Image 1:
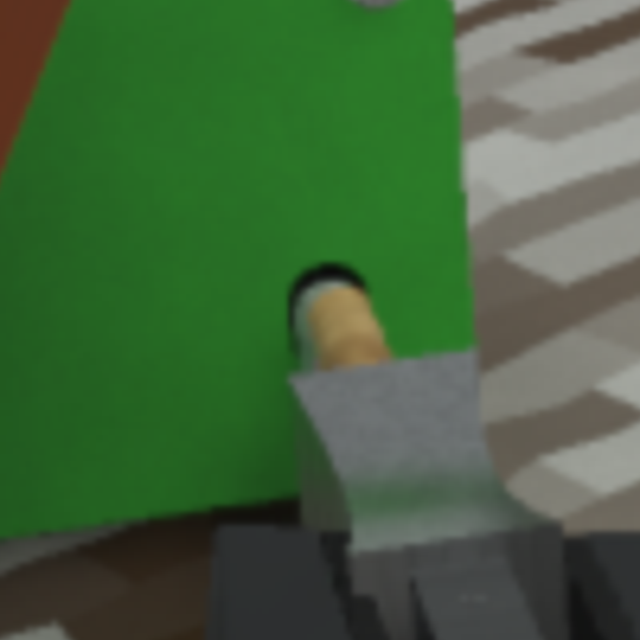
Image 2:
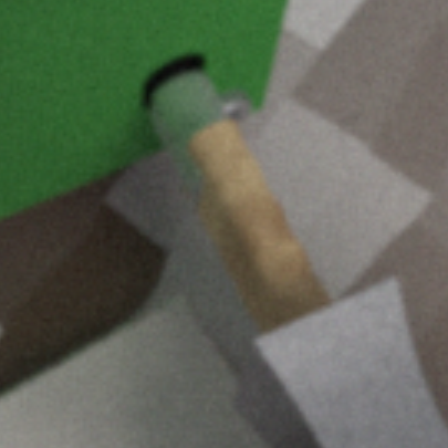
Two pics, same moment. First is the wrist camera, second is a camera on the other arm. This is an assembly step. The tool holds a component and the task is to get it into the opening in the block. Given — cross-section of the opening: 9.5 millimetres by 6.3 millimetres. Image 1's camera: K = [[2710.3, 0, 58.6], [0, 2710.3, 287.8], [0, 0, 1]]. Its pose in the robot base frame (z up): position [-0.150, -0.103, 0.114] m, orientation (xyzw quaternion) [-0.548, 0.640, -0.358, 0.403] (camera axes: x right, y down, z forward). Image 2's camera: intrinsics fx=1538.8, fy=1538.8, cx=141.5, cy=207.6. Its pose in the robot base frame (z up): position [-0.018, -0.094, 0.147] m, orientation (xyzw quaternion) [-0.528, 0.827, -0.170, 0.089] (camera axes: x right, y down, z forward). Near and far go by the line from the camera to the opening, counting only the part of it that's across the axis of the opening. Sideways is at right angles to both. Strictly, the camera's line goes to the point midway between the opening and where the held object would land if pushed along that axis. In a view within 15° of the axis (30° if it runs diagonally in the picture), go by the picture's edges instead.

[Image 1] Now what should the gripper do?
It's lined up and straight, so guide it straight in.
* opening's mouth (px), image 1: [329, 318]
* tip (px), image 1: [330, 330]
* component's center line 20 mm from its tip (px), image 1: [378, 453]
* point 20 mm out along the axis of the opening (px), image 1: [377, 440]
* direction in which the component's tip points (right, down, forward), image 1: [-0.07, -0.41, 0.91]
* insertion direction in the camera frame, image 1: [-0.08, -0.41, 0.91]
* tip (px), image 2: [177, 96]
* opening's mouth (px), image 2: [173, 81]
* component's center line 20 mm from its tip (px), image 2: [278, 288]
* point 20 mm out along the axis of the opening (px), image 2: [274, 272]
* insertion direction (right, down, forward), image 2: [-0.43, -0.84, 0.33]
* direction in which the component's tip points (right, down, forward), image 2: [-0.43, -0.84, 0.33]
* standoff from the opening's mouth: 1.4 mm
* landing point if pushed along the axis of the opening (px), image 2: [171, 84]
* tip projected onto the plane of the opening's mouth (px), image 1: [327, 322]
